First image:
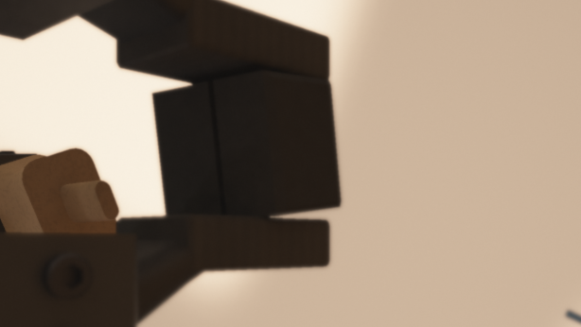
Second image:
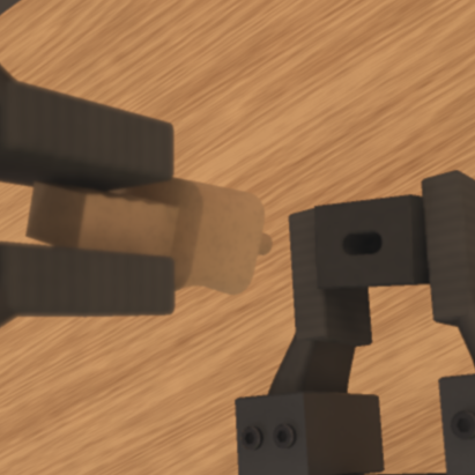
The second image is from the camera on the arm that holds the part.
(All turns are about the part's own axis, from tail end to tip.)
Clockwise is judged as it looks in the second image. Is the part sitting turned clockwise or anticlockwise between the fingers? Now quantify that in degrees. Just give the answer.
16° clockwise
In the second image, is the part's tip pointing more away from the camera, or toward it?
away
